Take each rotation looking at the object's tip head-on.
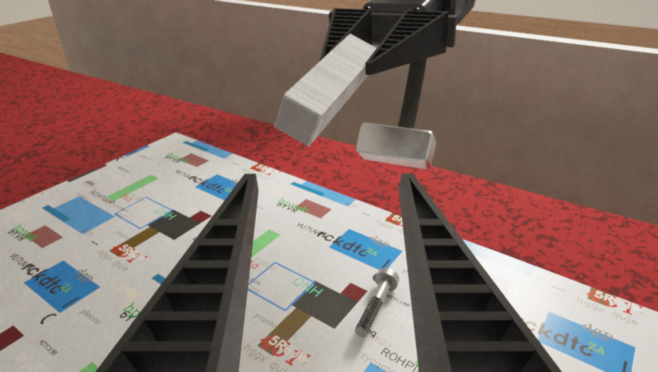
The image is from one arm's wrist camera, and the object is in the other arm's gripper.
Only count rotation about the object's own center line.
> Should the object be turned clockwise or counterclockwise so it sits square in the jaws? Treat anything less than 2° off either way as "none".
counterclockwise
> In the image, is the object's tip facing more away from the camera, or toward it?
toward
